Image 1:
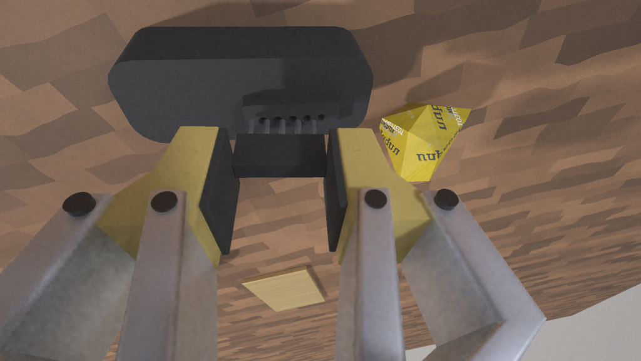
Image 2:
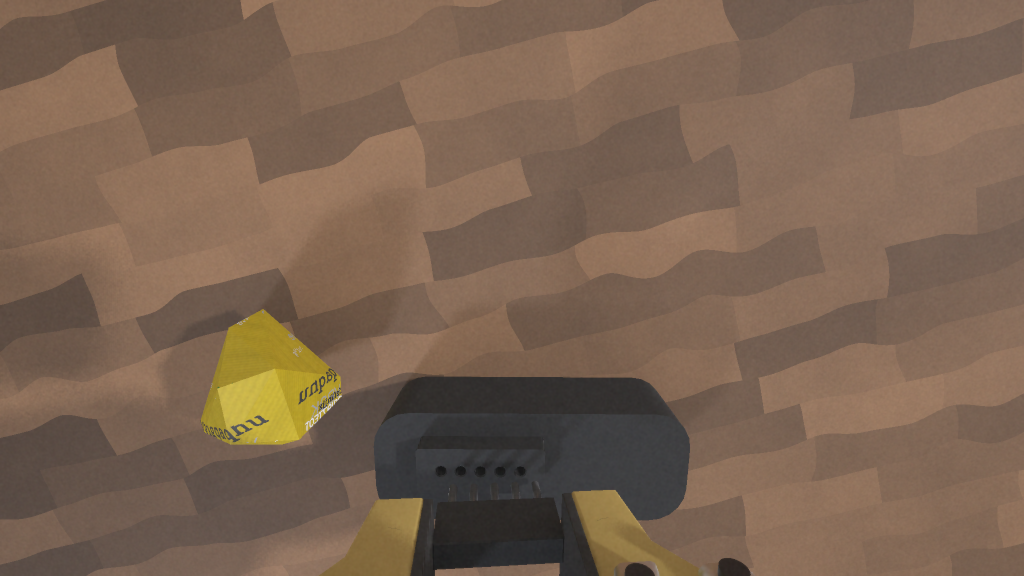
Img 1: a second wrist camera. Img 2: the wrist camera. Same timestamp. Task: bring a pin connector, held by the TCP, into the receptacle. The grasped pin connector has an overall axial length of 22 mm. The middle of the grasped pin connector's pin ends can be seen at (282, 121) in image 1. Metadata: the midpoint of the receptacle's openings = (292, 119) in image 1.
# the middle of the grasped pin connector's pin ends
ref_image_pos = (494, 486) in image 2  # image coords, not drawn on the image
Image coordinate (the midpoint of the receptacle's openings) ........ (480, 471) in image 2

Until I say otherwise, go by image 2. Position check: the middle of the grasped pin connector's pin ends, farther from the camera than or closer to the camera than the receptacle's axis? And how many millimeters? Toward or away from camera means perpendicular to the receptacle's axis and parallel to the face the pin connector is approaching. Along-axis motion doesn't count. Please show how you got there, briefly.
Image 2: leading end at (494, 486), receptacle at (480, 471)
Image 1: leading end at (282, 121), receptacle at (292, 119)
Let g be the gap along the axis, d the offset away from image 2's camera, and s the offset to the right in image 2
s ≈ 3.8 mm
In image 2 it looks 2.9 mm out along the axis: 0.56 g + 0.83 d - 0.02 s = 2.9
In image 1 it looks 0.3 mm out along the axis: 0.61 g - 0.78 d - 0.14 s = 0.3
Solving: g = 3.2 mm, d = 1.4 mm
=> 1.4 mm farther
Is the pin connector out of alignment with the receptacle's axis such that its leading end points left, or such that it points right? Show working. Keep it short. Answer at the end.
Leading end at (494, 486)
20 mm back along its center line: (498, 546)
If it were straight, that would be at (490, 548)
The difference has a component of 8.2 px right
At about 4.87 px/mm, that's 8.2 / 4.87 = 1.7 mm
Its back end leans asin(1.7 / 20) = 5° that way, so its leading end points left
=> Left
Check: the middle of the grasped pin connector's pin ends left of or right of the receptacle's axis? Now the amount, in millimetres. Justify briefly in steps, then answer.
Leading end at (494, 486), receptacle at (480, 471)
Gap along the axis ≈ 3.3 mm
Pushed straight in, it lands at (494, 478)
Its miss has a component of 14.9 px right
Scale that way ≈ 3.9 px/mm
Offset = 14.9 / 3.9 = 3.8 mm
=> 3.8 mm right
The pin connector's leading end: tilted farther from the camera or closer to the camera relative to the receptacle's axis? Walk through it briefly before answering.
Leading end at (494, 486)
20 mm back along its center line: (498, 546)
If it were straight, that would be at (490, 548)
The difference has a component of 2.6 px closer to the camera
At about 4.2 px/mm, that's 2.6 / 4.2 = 0.6 mm
Its back end leans asin(0.6 / 20) = 2° that way, so its leading end points farther from the camera
=> Farther
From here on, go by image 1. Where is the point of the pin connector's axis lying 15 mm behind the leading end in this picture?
(281, 153)
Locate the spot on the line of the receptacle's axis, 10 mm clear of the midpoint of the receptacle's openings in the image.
(295, 138)
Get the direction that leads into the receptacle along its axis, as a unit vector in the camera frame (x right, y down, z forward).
[-0.15, -0.76, 0.64]
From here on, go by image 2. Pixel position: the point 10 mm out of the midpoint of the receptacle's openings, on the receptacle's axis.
(477, 497)
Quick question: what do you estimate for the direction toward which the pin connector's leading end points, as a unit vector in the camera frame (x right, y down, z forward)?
[-0.08, -0.18, 0.98]
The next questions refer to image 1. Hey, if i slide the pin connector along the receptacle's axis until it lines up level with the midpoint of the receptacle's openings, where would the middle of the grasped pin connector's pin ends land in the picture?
(281, 115)
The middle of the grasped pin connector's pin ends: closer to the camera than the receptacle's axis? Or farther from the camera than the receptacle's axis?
Closer
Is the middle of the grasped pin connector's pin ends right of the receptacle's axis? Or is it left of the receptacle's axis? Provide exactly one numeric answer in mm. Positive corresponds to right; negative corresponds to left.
-3.5
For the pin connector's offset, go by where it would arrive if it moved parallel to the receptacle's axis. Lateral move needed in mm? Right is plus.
3.5 mm
